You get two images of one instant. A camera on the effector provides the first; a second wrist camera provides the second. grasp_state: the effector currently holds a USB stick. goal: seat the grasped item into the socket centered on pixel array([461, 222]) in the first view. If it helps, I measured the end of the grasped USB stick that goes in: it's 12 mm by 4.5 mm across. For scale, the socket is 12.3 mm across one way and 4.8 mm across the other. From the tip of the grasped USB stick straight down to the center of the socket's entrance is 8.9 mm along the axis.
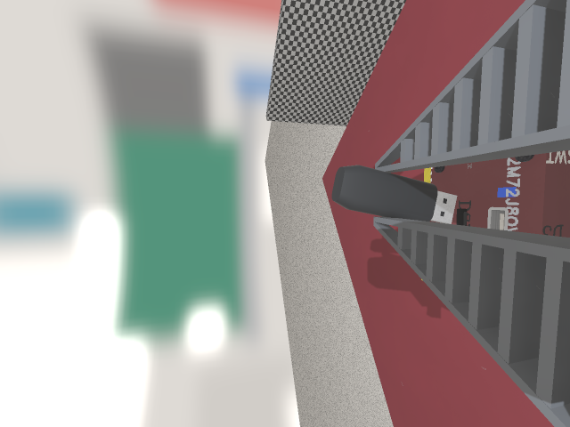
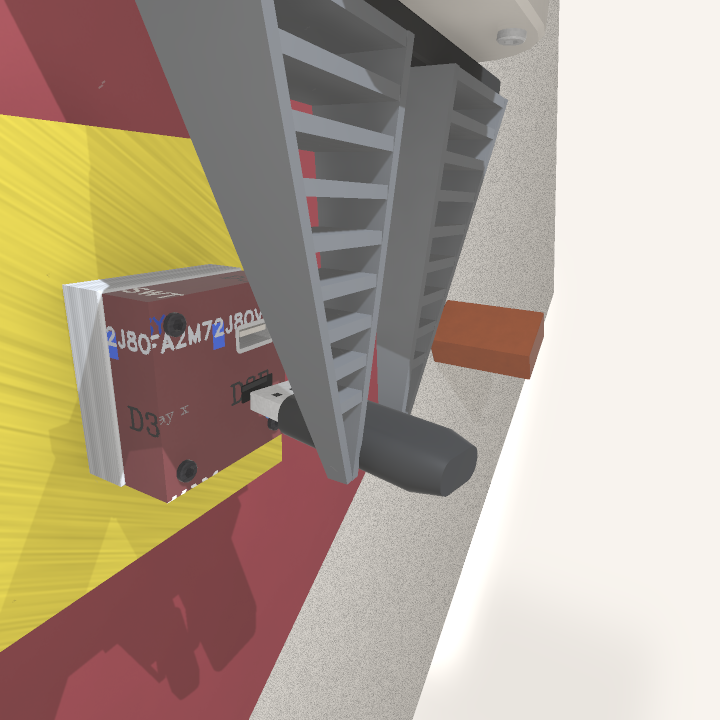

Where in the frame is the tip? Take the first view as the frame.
(449, 209)
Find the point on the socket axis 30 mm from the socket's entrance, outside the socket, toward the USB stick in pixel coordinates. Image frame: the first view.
(402, 224)
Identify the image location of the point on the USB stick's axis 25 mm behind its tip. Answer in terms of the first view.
(399, 198)
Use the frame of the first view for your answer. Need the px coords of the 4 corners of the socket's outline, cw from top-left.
(456, 208), (467, 208), (466, 237), (455, 235)
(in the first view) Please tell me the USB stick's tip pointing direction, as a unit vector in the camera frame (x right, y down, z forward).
[0.95, 0.18, 0.24]
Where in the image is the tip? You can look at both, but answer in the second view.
(269, 394)
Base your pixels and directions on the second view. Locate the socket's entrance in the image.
(257, 387)
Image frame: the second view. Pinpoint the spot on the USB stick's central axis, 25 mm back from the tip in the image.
(347, 425)
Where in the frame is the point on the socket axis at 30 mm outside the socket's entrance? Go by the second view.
(358, 414)
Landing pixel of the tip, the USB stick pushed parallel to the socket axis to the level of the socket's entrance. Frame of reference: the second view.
(241, 387)
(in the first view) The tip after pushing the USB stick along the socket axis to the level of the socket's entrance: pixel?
(466, 209)
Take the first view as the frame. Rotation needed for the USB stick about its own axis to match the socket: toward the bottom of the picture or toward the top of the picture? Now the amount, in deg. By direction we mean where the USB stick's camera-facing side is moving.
1° up
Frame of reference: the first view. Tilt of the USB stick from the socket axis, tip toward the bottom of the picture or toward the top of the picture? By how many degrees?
11° down
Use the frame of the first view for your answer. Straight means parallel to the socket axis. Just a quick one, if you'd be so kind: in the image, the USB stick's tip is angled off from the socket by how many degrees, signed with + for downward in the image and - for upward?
+11°
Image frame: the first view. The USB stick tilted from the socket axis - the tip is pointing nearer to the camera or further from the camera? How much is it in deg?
1° further
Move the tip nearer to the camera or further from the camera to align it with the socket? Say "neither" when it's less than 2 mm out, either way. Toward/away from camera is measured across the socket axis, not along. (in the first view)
further
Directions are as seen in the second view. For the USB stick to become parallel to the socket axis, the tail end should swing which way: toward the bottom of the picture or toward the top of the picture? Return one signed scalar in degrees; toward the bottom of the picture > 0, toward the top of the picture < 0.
-5
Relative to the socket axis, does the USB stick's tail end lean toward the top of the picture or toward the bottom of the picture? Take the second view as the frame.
down
